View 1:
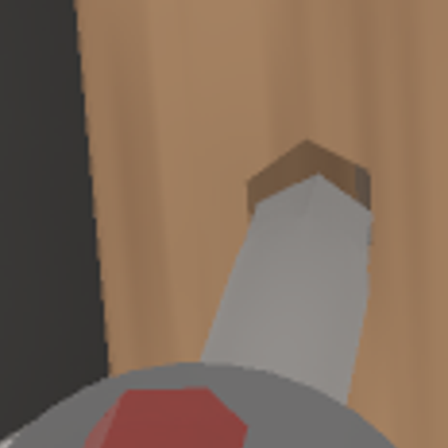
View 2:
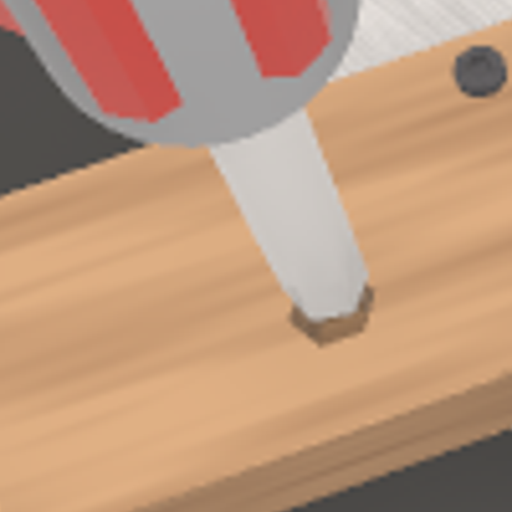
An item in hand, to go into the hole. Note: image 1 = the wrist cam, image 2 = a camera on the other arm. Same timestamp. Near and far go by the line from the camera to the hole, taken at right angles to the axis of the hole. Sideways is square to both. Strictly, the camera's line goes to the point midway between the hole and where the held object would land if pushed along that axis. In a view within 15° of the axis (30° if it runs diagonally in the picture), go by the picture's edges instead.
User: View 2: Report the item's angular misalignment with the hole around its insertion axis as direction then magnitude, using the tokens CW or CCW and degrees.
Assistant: CW 8
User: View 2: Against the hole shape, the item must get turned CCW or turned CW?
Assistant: CCW
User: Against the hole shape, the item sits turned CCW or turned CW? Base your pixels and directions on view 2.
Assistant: CW
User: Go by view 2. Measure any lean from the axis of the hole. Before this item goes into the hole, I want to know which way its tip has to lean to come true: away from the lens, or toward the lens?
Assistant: Toward the lens
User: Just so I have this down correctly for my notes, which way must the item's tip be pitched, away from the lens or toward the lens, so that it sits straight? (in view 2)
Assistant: Toward
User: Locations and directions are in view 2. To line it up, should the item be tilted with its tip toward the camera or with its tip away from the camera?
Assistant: Tilt it 10° with its tip toward the camera.
